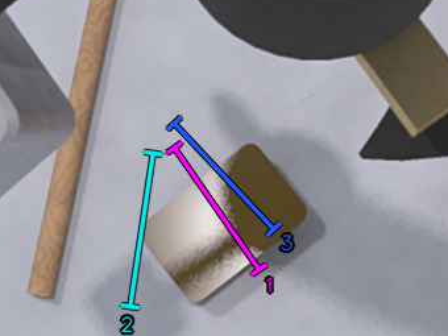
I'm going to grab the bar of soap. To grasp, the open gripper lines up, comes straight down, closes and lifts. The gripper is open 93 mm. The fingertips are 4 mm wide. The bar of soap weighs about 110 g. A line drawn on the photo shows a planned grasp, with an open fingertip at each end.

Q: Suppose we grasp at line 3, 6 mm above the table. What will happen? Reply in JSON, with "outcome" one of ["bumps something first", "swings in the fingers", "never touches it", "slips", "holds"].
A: {"outcome": "bumps something first"}
